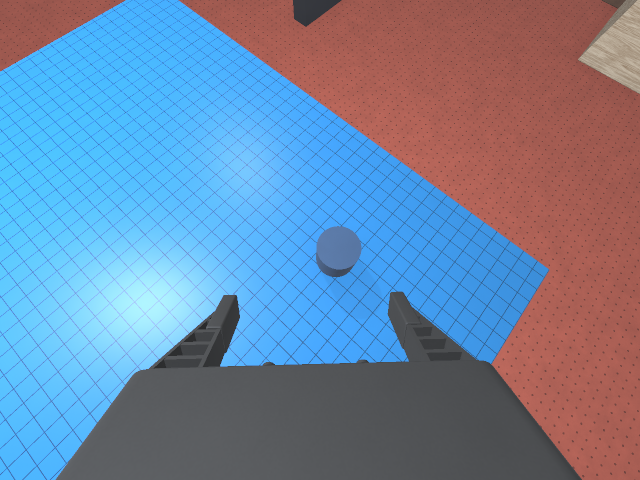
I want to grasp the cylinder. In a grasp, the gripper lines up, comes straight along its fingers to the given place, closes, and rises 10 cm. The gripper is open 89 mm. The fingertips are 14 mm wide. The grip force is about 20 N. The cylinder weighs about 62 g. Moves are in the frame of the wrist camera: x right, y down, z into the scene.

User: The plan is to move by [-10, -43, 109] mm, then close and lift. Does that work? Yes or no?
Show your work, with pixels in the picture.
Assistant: Open fingertips: [262, 236] and [350, 235]
Their height above the table: 43 mm
Way in: a finger hits the cylinder at [352, 245].
Answer: No
